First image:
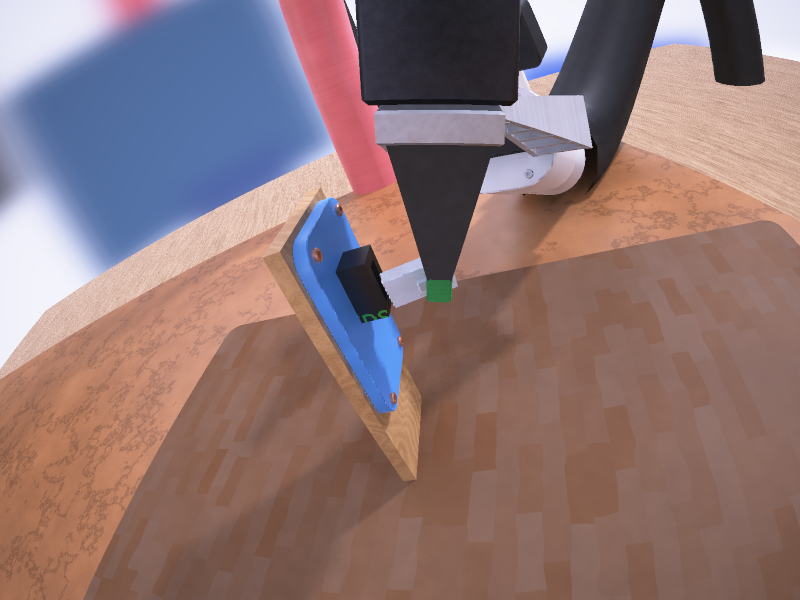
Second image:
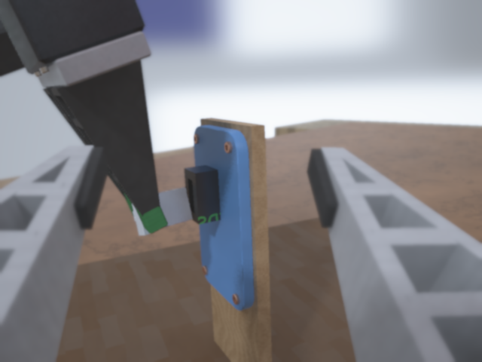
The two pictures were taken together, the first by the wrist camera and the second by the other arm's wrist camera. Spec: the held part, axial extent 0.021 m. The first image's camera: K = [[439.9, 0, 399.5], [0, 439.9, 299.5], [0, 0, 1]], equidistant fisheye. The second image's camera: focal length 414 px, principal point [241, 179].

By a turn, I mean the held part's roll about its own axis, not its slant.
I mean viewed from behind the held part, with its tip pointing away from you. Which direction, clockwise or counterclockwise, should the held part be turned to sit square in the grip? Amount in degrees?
Clockwise, 17°

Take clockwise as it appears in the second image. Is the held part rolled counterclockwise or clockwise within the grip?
Counterclockwise

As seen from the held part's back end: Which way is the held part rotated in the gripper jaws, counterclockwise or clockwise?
Counterclockwise

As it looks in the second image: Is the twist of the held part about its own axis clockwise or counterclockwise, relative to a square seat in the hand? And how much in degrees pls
Counterclockwise, 17°
